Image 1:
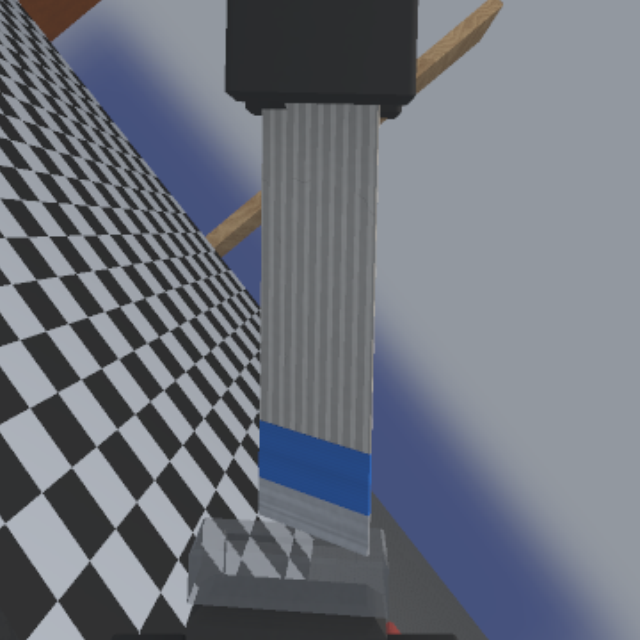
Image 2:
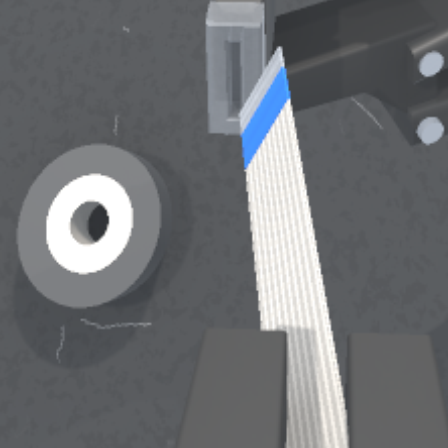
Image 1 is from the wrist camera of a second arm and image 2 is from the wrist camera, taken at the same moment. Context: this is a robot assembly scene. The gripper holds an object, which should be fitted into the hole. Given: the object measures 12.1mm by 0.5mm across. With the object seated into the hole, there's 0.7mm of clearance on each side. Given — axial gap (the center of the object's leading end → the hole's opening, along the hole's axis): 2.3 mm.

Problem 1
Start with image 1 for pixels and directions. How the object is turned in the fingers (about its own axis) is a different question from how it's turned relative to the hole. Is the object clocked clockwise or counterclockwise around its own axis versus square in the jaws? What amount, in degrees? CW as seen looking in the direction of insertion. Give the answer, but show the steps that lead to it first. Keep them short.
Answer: Across its tip, its midline runs from (260, 513) to (367, 555)
Square in the fingers, that would run from (250, 529) to (373, 536)
So it's rolled about 27° clockwise
Answer: 27° clockwise

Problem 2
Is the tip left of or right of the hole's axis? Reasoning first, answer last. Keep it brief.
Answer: Tip at (311, 533), hole at (290, 538)
Gap along the axis ≈ 2.3 mm
Pushed straight in, it lands at (311, 558)
Its miss has a component of 21.1 px right
Scale that way ≈ 10.01 px/mm
Offset = 21.1 / 10.01 = 2.1 mm
Answer: Right

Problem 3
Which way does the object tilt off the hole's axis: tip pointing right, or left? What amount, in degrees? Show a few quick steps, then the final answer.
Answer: Tip at (311, 533)
30 mm back along its center line: (316, 232)
If it were straight, that would be at (320, 224)
The difference has a component of 4.3 px left
At about 10.31 px/mm, that's 4.3 / 10.31 = 0.4 mm
Its rear end leans asin(0.4 / 30) = 1° that way, so its tip points right
Answer: 1° right

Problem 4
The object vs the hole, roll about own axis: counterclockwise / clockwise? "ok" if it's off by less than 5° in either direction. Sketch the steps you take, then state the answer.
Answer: Across its tip, its midline runs from (260, 513) to (367, 555)
Matched to the hole, that would run from (250, 529) to (373, 536)
So it's rolled about 27° clockwise
Answer: Clockwise

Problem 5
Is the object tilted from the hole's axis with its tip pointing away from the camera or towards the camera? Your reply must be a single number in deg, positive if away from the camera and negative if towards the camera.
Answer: +10

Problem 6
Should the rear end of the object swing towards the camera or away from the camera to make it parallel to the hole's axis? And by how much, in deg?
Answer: 10° away

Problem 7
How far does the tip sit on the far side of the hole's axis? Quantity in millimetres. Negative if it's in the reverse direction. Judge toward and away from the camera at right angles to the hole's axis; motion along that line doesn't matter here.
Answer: -3.9
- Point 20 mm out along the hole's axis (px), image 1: (296, 340)
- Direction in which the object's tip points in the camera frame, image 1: [-0.01, 0.99, 0.10]
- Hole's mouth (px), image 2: (234, 81)
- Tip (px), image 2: (260, 80)
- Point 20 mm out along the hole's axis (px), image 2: (215, 197)
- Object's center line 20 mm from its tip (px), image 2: (276, 199)
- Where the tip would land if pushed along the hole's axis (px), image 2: (261, 69)

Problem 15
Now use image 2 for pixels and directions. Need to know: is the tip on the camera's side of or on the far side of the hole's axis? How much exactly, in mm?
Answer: 2.7 mm to the camera's side

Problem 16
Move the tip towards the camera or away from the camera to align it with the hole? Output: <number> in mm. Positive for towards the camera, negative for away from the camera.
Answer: -2.7
